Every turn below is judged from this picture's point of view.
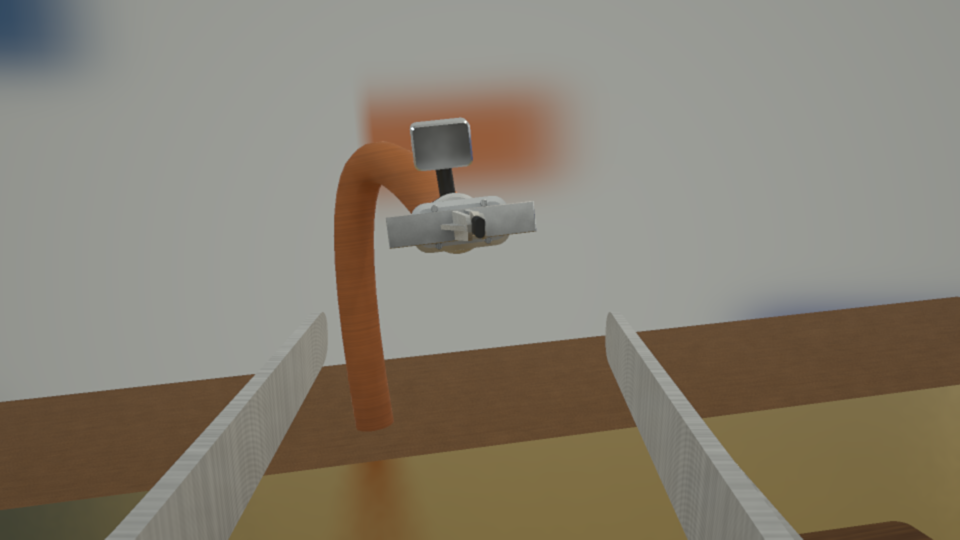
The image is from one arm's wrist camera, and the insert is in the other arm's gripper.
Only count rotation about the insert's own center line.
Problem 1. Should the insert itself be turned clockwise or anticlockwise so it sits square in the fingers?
Anticlockwise
